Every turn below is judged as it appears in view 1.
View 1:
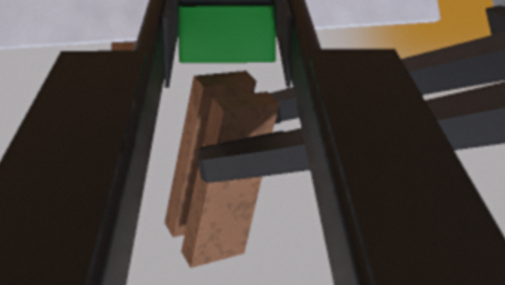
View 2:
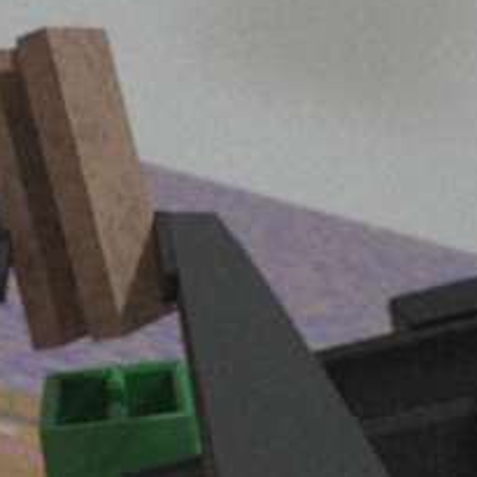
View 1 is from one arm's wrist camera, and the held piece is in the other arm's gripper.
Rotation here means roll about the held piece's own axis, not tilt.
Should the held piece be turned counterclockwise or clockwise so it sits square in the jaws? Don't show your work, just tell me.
Clockwise
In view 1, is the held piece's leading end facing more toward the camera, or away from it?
Toward
